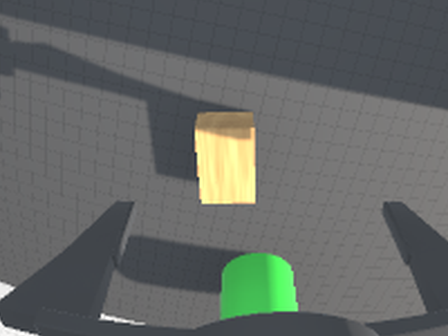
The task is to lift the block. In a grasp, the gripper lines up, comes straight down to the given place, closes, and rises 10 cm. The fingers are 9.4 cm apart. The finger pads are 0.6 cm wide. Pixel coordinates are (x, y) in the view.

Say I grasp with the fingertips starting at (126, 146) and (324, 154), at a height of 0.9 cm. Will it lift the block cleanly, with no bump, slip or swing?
Yes
